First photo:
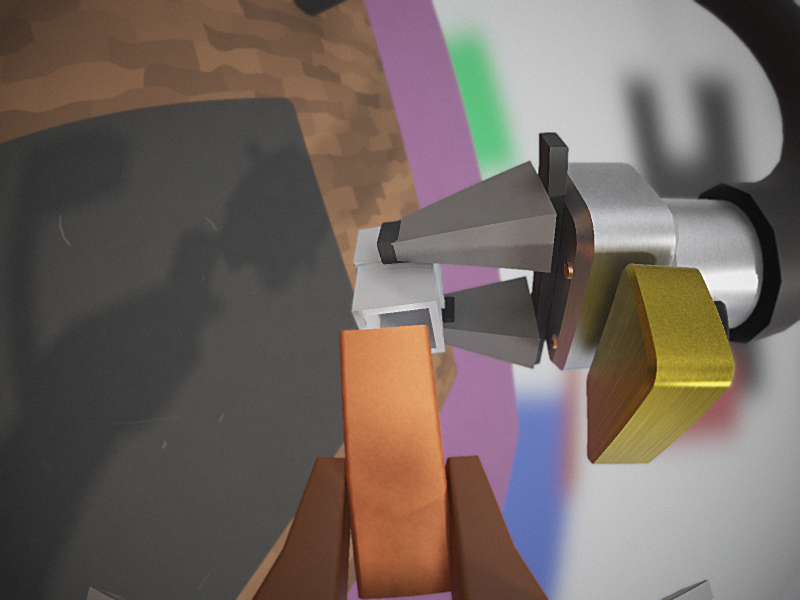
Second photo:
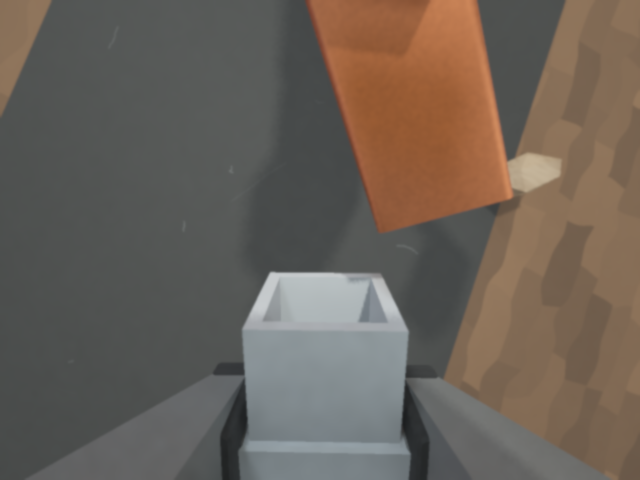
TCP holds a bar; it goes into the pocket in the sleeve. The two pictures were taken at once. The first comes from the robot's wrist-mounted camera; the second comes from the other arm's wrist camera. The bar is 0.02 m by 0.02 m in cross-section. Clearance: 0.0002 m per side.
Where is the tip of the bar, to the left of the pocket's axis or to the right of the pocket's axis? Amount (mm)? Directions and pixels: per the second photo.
right, 19 mm
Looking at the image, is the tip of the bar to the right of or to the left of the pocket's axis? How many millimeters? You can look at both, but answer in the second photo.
right, 19 mm
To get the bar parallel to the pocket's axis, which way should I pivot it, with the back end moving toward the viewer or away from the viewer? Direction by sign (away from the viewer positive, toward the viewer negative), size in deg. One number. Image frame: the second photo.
5
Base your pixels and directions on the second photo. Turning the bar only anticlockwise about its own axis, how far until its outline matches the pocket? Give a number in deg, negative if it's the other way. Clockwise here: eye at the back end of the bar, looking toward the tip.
11
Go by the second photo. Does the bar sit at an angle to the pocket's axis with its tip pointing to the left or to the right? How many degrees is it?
right, 19 degrees
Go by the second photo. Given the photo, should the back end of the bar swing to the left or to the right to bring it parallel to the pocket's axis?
right
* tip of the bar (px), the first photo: [384, 342]
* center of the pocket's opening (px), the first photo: [401, 333]
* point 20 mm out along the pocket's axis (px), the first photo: [400, 387]
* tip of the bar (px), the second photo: [433, 201]
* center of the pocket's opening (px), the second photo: [325, 296]
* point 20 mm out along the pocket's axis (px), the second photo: [325, 191]
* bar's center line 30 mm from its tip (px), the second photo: [386, 18]
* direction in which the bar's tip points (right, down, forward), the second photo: [0.33, 0.91, 0.26]
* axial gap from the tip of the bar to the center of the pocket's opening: 18 mm
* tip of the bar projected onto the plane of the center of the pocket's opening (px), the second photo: [425, 296]
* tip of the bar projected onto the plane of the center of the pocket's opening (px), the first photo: [387, 290]
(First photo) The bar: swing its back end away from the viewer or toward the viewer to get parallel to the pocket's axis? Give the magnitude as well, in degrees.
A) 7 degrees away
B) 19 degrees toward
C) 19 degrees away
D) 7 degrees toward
B
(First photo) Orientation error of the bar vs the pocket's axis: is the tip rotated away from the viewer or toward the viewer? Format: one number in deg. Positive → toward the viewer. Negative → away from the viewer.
19
